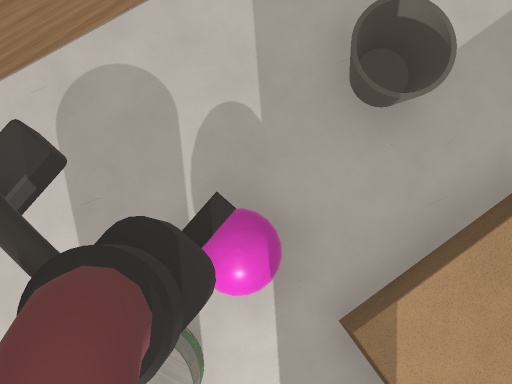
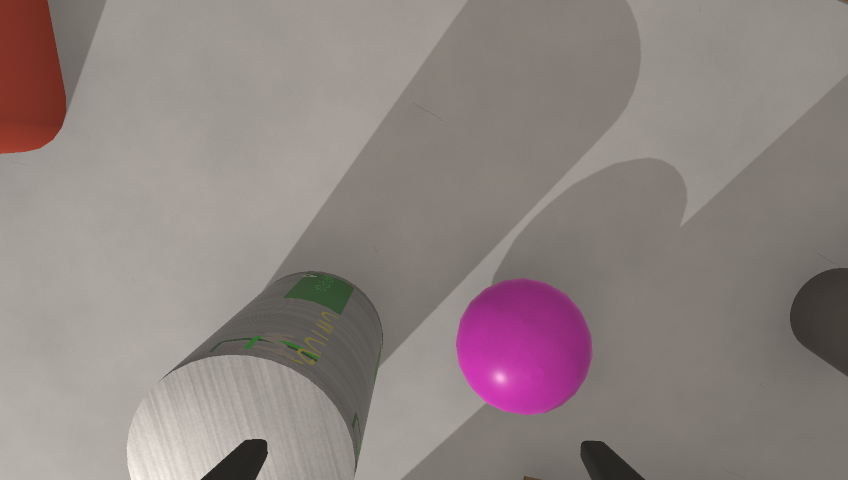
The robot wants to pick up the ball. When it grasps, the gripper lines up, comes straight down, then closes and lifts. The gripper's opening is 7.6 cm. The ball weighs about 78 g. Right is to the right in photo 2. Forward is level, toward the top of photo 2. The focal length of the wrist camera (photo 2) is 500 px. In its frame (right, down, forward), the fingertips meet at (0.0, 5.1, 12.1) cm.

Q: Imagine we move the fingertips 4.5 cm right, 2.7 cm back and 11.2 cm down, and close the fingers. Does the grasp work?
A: Yes
